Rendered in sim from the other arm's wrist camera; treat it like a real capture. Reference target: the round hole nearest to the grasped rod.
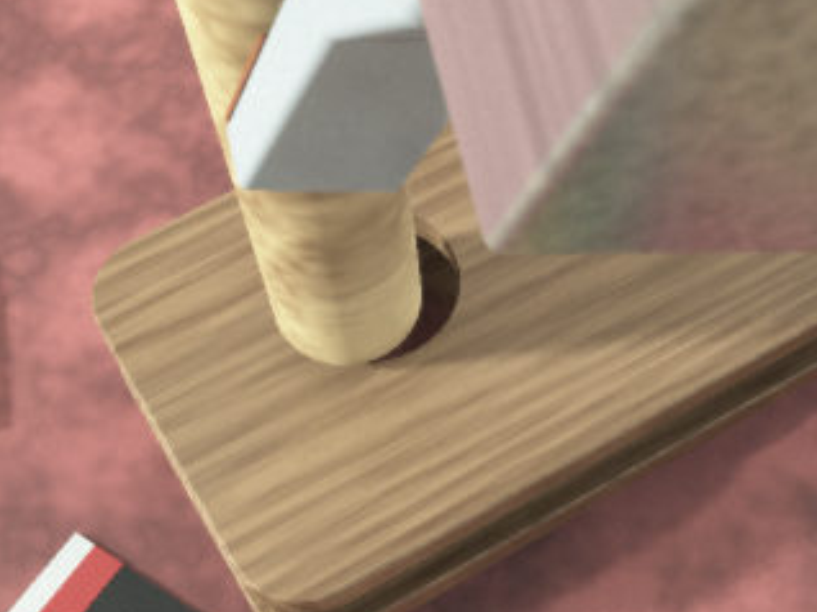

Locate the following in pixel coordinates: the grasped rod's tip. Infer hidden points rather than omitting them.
(347, 300)
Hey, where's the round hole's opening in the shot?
(369, 282)
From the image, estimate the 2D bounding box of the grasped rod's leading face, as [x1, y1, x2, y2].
[282, 241, 413, 360]
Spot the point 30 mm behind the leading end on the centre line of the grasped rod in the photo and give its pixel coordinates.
(327, 203)
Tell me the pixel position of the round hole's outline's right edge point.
(458, 266)
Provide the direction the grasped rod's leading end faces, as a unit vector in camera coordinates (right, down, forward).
[0.00, 0.38, 0.93]
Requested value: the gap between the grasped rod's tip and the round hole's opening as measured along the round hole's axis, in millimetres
3.7 mm
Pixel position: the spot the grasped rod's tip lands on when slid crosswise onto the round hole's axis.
(367, 270)
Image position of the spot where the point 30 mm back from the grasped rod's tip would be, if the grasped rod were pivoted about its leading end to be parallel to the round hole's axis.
(324, 185)
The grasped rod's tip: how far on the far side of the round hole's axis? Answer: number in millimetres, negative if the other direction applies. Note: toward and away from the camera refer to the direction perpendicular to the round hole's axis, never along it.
-4.6
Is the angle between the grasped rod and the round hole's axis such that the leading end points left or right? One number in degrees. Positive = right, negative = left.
0
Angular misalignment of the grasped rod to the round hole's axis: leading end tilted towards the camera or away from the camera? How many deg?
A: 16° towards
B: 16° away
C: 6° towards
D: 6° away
D
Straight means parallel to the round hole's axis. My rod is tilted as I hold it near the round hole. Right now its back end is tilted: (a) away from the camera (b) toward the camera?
b
